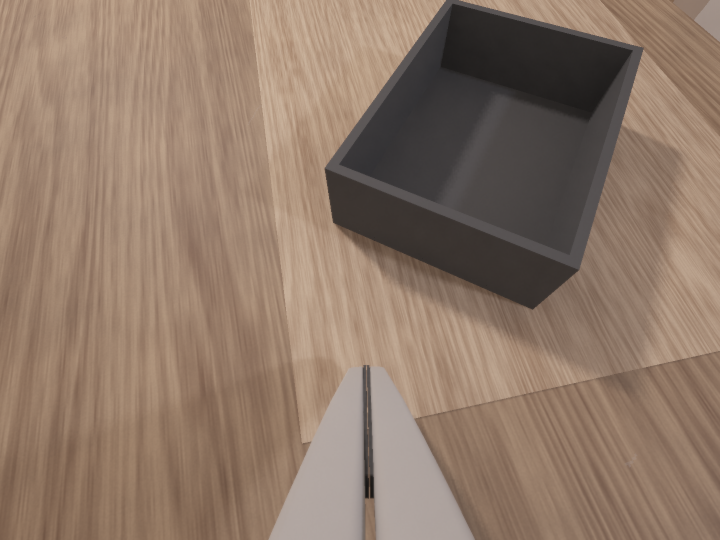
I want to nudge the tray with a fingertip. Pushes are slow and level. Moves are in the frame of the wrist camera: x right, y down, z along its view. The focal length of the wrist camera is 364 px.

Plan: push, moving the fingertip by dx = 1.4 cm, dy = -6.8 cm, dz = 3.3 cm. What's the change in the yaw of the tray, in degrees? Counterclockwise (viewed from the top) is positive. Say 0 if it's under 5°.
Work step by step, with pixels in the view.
The push goes from (366, 374) to (398, 198).
In the view, it goes mostly up.
The center of mass is at (482, 145).
The push's line passes left of the center of mass.
Pushing up, left of the center of mass, turns it clockwise.
Answer: -8

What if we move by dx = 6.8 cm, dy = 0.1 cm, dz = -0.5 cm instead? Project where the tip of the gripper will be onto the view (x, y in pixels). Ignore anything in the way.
(569, 381)
